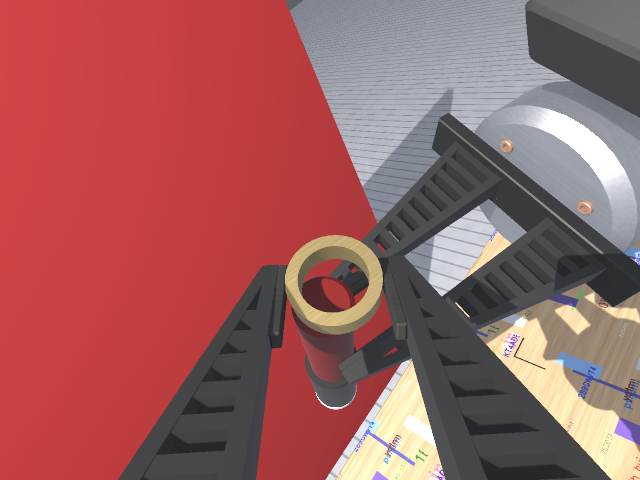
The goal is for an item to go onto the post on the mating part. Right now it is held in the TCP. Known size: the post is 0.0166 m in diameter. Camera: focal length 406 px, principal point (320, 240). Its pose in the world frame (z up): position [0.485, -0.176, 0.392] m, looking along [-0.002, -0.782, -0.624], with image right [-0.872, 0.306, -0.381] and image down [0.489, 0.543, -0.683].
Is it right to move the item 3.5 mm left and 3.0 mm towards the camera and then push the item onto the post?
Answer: No. Tilt the item's rear end 3° right, pivoting on its leading end. Then make that move, and push it straight on.
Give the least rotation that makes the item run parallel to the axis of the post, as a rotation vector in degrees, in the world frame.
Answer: [-1, -3, 1]
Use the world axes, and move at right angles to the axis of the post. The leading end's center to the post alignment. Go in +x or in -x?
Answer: +x
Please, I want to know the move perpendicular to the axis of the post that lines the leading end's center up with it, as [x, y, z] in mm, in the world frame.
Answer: [4.3, 1.7, 0.1]
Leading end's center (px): (335, 289)
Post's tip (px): (323, 303)
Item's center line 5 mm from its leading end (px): (333, 281)
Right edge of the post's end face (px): (349, 300)
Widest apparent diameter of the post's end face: 54 px
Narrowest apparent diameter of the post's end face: 51 px
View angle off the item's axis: 22°
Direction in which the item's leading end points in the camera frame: [0.11, 0.48, 0.87]
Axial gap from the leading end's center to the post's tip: 1.5 mm
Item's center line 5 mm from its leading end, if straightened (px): (335, 281)
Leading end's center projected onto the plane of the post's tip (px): (335, 291)
